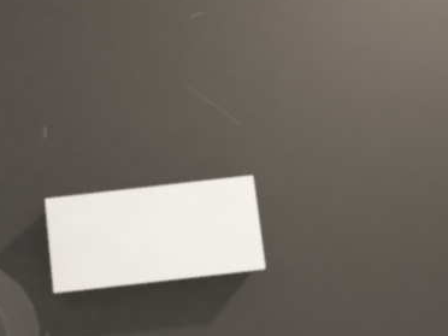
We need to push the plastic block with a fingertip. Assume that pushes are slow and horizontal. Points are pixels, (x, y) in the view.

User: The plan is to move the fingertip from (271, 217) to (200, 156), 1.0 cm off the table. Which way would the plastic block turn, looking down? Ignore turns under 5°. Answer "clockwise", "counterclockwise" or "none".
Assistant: counterclockwise
